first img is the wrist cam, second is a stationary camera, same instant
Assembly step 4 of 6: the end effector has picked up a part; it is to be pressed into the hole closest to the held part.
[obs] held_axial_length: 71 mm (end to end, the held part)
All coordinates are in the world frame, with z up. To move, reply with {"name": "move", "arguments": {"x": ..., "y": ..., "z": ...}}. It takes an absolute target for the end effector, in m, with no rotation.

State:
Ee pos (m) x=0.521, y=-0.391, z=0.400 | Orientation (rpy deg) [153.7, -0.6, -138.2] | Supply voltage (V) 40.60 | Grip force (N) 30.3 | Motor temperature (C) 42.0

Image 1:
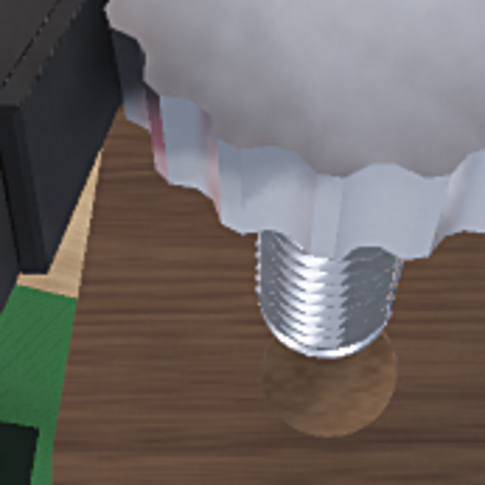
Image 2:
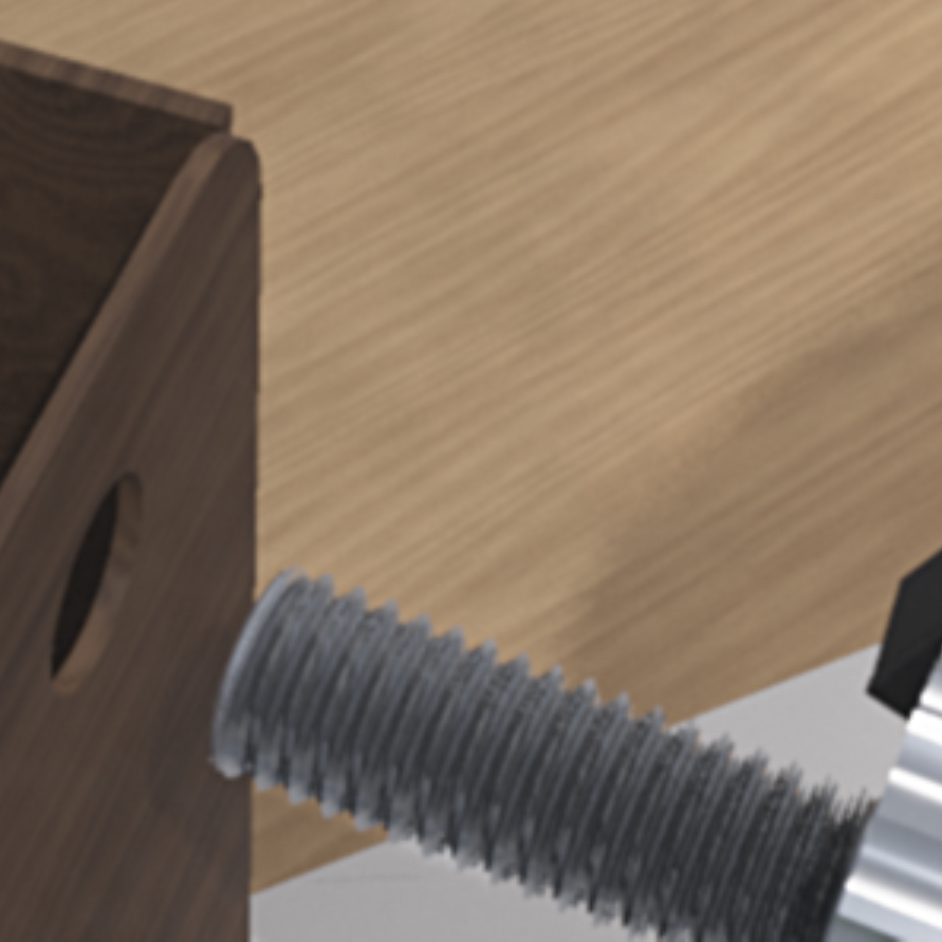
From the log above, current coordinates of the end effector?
x=0.521, y=-0.391, z=0.400
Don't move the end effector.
{"name": "move", "arguments": {"x": 0.521, "y": -0.391, "z": 0.400}}
